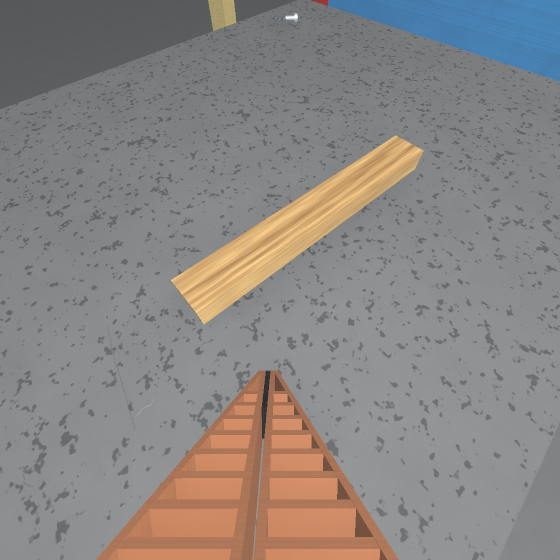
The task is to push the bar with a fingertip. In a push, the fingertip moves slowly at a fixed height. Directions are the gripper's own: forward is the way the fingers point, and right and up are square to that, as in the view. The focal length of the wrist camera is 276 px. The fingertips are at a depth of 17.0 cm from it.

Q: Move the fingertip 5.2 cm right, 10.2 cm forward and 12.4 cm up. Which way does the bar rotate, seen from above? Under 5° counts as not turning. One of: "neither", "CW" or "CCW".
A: neither

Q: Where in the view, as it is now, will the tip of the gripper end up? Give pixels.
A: [328, 197]
